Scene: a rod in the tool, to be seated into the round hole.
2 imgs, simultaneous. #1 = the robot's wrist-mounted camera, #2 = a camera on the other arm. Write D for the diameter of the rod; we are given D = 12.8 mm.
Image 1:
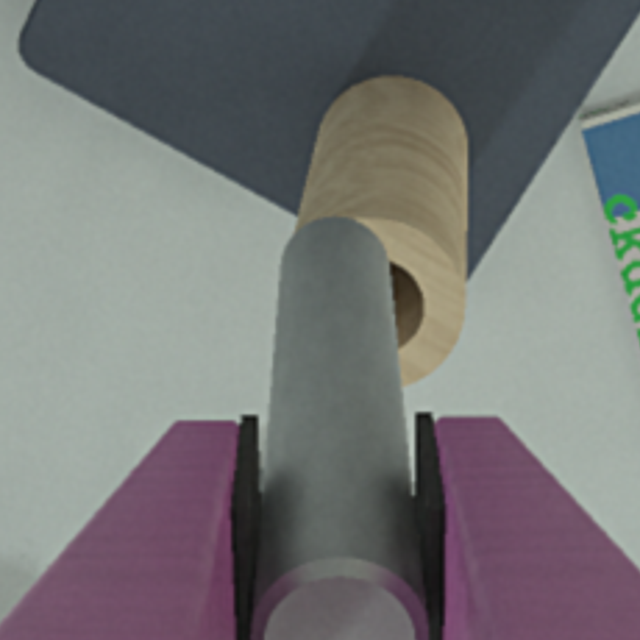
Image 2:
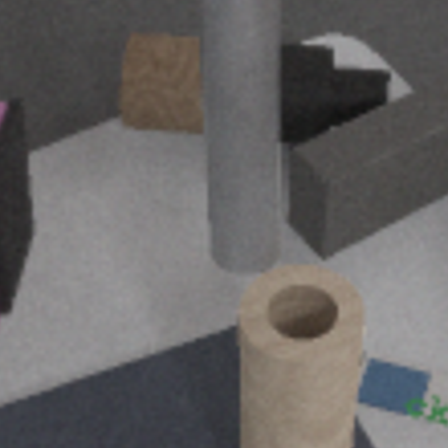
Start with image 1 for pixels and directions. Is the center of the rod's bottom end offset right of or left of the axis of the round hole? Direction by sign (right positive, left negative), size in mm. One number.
-5.2

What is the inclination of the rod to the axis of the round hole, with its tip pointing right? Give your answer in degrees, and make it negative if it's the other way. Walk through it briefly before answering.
Tip at (334, 267)
50 mm back along its center line: (336, 427)
If it were straight, that would be at (297, 468)
The difference has a component of 32.7 px right
At about 10.81 px/mm, that's 32.7 / 10.81 = 3.0 mm
Its back end leans asin(3.0 / 50) = 3° that way, so its tip points left
Answer: -3

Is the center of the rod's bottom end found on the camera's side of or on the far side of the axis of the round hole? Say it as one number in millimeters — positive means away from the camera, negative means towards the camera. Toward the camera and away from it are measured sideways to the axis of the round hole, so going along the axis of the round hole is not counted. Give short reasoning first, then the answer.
Image 1: tip at (334, 267), round hole at (371, 307)
Image 2: tip at (245, 254), round hole at (302, 311)
Let g be the gap along the axis, d the offset away from image 1's camera, and s the offset to the right in image 1
s ≈ -5.2 mm
In image 1 it looks -4.0 mm out along the axis: 0.39 g + 0.92 d + 0.03 s = -4.0
In image 2 it looks 9.9 mm out along the axis: 0.63 g - 0.51 d + 0.58 s = 9.9
Solving: g = 12.7 mm, d = -9.6 mm
Answer: -9.6

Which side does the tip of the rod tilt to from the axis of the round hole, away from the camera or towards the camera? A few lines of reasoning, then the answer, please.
If it were straight, the rod would be seen about 22° from end-on
It's seen about 17° from end-on
Its back end leans 22 - 17 = 5° towards the camera, so its tip points away from the camera
Answer: Away
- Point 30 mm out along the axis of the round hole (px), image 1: (357, 413)
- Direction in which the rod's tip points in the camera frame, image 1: [0.00, -0.44, 0.90]
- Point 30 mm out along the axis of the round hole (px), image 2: (307, 200)
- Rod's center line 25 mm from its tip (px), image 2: (242, 144)
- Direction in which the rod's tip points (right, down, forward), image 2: [0.03, 0.76, 0.64]
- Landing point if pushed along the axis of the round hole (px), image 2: (246, 298)
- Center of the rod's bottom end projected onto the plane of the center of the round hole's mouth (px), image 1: (341, 229)
